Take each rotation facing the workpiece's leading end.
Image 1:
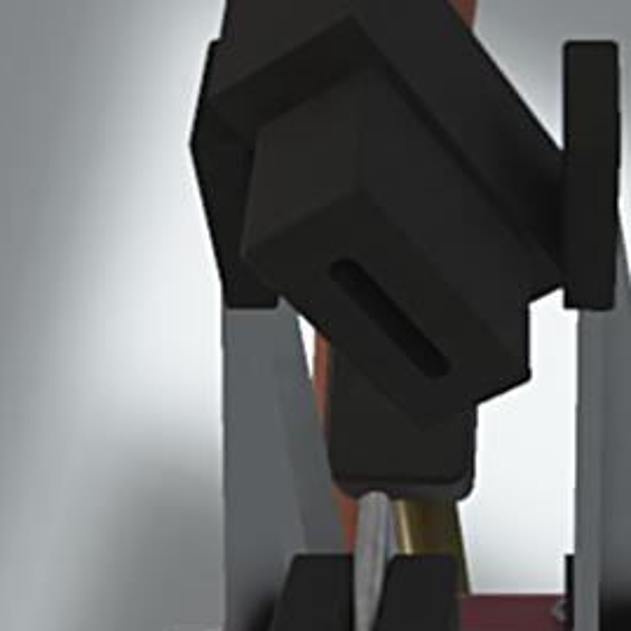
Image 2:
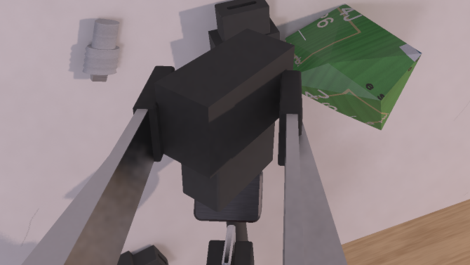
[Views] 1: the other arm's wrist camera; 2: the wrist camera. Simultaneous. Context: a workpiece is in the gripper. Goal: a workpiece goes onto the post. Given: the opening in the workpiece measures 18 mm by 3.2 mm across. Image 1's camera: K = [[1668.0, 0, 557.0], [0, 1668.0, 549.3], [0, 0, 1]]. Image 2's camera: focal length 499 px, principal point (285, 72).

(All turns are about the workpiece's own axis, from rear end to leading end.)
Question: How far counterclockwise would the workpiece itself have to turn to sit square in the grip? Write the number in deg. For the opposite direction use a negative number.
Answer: -32

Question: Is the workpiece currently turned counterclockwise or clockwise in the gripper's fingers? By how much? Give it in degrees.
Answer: counterclockwise, 32°

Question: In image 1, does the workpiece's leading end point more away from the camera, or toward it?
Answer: toward

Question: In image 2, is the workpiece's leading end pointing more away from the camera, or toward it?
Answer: away
